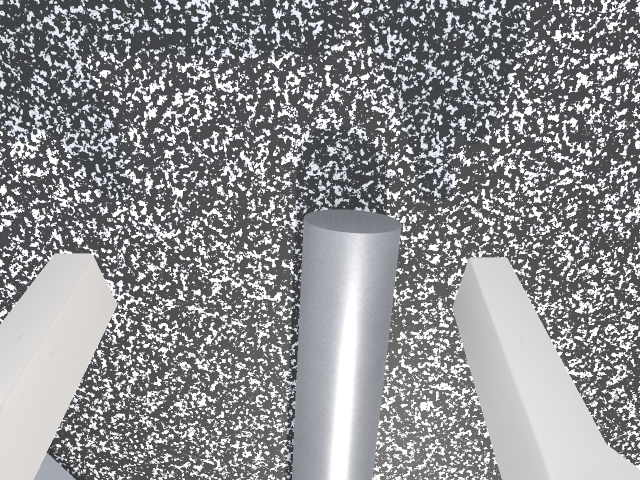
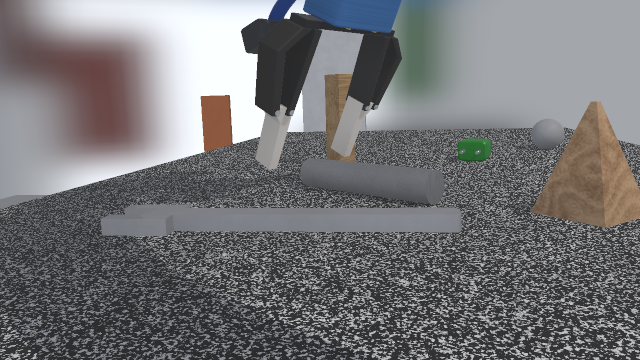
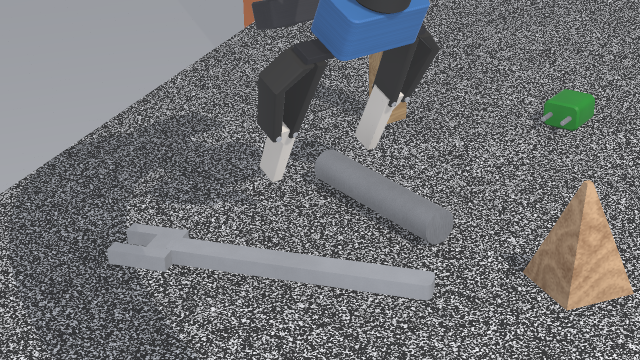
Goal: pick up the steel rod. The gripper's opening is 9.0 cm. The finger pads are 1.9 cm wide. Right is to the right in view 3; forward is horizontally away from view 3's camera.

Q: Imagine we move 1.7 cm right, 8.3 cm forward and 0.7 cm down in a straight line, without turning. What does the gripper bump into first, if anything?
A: Nothing
